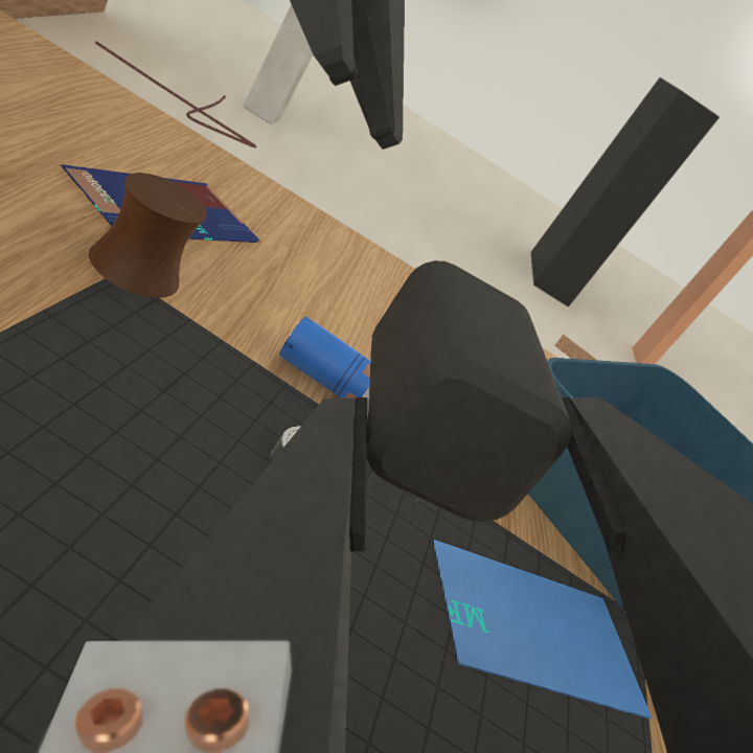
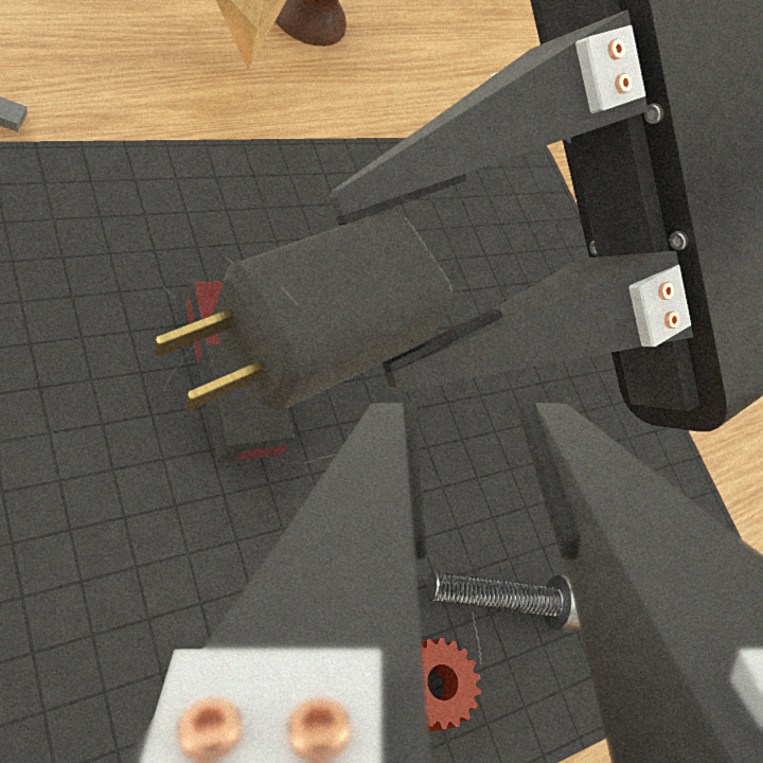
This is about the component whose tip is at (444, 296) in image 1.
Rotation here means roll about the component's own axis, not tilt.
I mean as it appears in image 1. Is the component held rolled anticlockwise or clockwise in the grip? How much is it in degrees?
clockwise, 30°

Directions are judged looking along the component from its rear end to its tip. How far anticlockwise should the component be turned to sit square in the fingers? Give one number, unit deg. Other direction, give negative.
30

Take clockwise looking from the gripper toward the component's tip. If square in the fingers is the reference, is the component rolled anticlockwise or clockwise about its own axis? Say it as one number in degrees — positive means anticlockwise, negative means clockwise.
-30

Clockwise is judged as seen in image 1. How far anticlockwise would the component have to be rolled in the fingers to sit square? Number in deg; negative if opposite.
30
